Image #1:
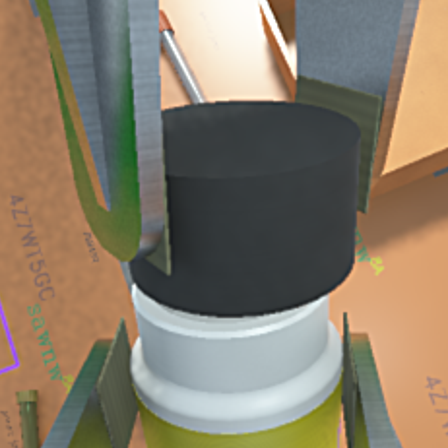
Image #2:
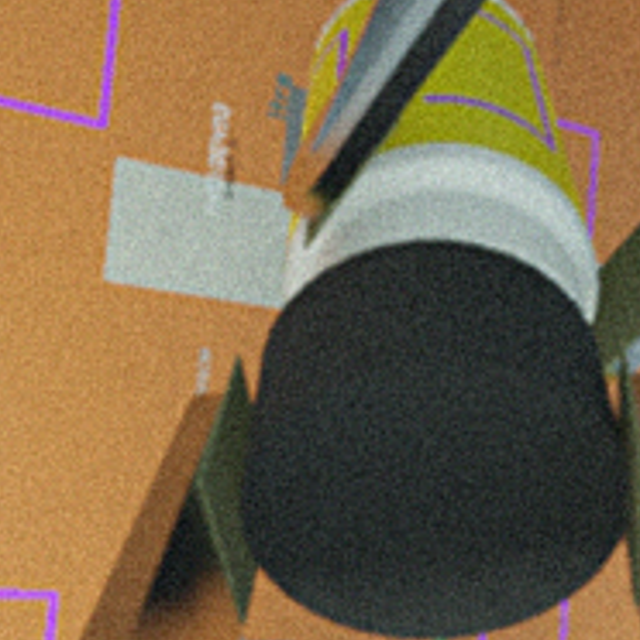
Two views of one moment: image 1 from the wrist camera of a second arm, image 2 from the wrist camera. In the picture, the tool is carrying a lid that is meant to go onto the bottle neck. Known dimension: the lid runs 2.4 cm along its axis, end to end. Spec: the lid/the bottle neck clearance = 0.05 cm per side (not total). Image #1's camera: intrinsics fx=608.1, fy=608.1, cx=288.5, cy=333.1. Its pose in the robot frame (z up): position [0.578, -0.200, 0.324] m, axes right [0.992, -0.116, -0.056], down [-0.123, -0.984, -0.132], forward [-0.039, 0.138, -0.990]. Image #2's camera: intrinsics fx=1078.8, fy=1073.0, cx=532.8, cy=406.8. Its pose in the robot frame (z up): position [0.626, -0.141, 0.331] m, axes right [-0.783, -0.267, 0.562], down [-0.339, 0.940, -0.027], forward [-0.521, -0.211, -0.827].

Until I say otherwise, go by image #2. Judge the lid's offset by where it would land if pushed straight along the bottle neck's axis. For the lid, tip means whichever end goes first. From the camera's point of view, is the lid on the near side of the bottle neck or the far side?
The near side.

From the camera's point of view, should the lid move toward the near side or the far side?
Toward the far side.

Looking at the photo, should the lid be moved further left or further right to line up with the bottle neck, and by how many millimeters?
Further right, 2 mm

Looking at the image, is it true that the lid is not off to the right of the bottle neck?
Yes

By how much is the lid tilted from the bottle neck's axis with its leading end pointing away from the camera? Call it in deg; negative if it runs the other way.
0

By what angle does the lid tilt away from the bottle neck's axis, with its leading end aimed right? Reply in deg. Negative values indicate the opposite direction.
0
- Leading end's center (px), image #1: (243, 257)
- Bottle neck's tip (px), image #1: (231, 278)
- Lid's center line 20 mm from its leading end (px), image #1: (235, 154)
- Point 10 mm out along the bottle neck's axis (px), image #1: (227, 231)
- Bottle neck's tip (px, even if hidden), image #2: (448, 370)
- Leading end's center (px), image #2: (432, 383)
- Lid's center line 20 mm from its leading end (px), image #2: (438, 493)
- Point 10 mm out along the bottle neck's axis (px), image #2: (452, 420)
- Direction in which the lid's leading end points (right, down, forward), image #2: [-0.11, -0.63, 0.77]
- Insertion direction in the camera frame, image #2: [-0.11, -0.63, 0.77]
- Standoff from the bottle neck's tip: 4 mm
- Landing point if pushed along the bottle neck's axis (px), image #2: (431, 362)
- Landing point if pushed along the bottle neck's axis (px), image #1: (244, 277)
